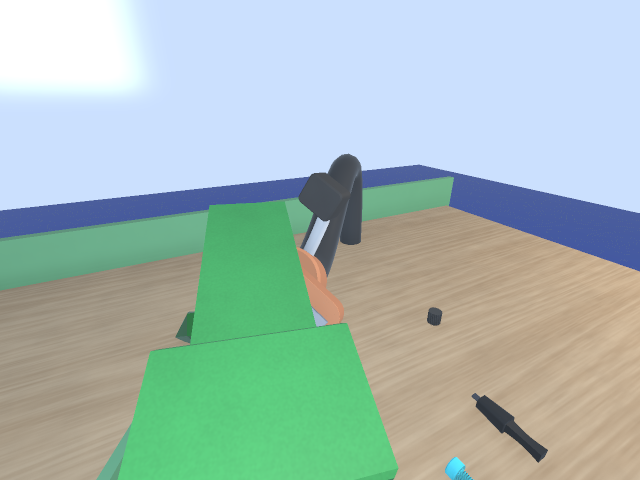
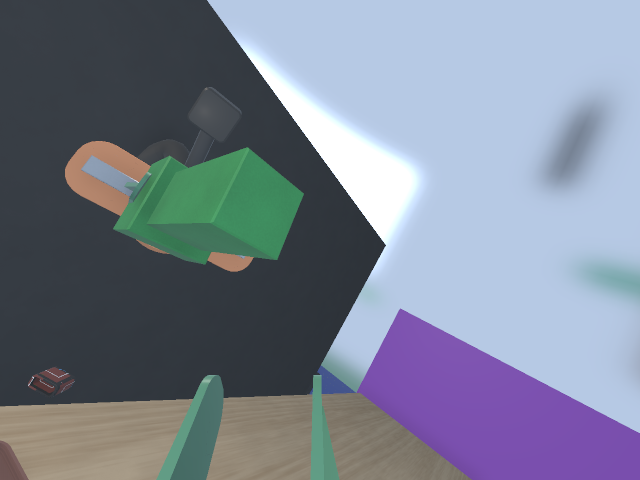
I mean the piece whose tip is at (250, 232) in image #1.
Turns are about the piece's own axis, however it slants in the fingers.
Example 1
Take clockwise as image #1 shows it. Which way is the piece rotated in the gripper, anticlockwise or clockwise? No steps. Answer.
Clockwise
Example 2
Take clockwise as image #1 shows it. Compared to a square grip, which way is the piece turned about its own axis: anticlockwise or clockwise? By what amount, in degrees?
Clockwise, 4°
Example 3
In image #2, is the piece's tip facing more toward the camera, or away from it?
Toward
